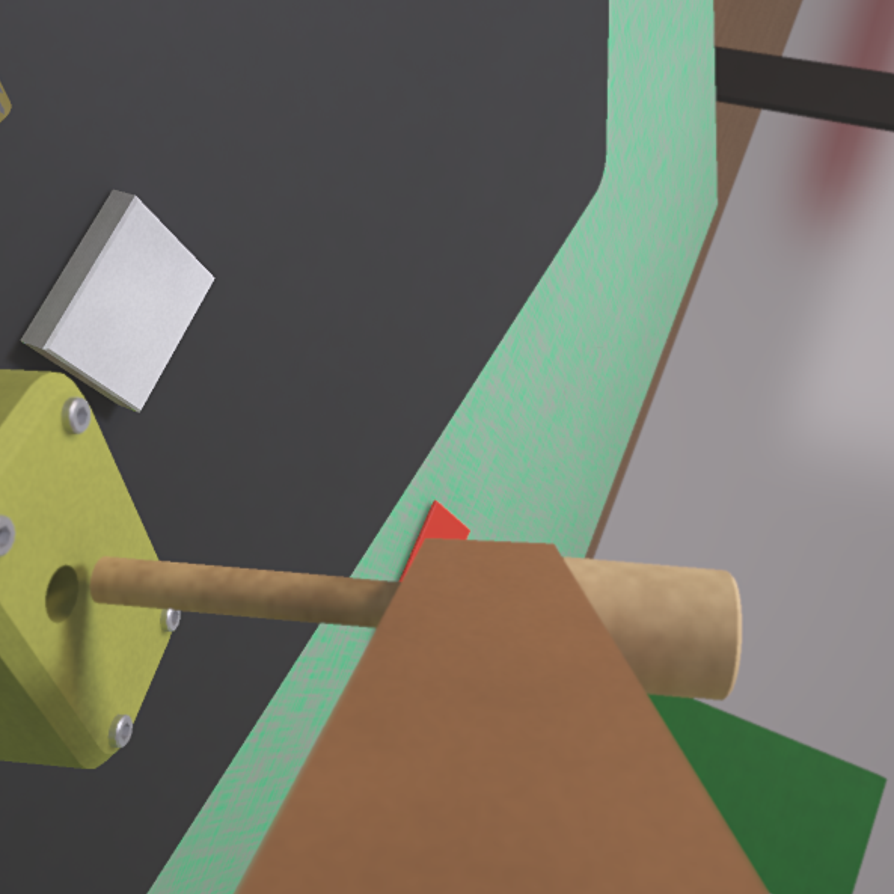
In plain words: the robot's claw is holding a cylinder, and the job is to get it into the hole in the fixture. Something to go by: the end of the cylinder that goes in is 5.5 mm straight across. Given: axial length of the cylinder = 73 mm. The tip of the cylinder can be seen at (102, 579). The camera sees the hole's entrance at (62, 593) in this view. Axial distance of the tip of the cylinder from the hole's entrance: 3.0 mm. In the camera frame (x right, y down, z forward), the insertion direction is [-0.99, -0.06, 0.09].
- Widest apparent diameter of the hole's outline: 59 px
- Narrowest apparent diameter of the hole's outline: 31 px
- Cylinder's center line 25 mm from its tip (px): (310, 598)
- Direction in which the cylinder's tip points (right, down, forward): [-1.00, -0.08, 0.05]
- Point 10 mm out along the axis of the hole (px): (145, 600)
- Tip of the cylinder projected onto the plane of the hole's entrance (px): (77, 577)

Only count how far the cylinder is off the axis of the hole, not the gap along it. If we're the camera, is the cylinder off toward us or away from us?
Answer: away from us

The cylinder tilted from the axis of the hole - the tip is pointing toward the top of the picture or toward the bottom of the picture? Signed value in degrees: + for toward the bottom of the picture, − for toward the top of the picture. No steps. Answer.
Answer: -0.6

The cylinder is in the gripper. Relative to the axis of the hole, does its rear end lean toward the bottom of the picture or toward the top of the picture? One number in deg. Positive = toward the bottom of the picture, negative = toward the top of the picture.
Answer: 0.6

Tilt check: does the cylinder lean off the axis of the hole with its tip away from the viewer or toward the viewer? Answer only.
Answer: Toward
